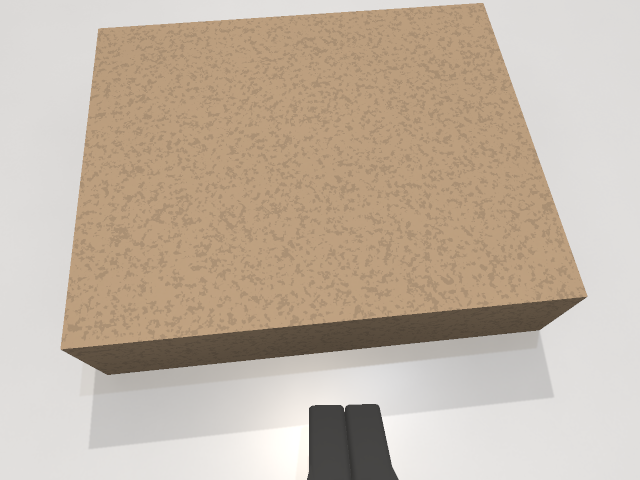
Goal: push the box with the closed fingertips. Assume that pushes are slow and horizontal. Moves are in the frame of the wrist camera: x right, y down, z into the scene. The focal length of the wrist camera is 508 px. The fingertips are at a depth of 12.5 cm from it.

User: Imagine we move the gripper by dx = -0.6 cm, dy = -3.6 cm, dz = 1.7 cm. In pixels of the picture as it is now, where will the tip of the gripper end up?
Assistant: (318, 270)

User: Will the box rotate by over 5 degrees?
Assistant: No
